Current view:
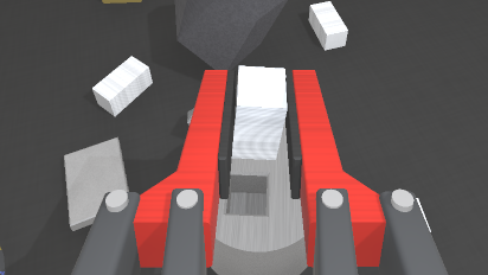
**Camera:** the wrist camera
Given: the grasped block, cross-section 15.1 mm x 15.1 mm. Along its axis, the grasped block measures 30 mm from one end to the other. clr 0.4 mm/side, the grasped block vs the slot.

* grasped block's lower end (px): (253, 139)
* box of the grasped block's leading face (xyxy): [231, 119, 275, 160]
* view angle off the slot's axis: 25.3°
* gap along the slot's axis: 0.0400 m
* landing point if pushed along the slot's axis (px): (254, 192)
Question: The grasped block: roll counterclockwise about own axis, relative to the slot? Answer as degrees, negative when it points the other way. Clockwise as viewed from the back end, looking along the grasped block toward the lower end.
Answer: 2.4
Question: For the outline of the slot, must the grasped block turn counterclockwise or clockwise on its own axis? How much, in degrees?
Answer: clockwise, 2.4°
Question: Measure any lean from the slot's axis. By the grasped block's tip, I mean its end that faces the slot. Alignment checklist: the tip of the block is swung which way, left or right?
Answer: left
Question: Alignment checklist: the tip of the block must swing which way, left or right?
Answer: right
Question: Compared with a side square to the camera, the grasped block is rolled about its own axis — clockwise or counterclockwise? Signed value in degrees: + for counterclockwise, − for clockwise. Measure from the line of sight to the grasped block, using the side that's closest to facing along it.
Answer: 7.4
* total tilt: 5.4°
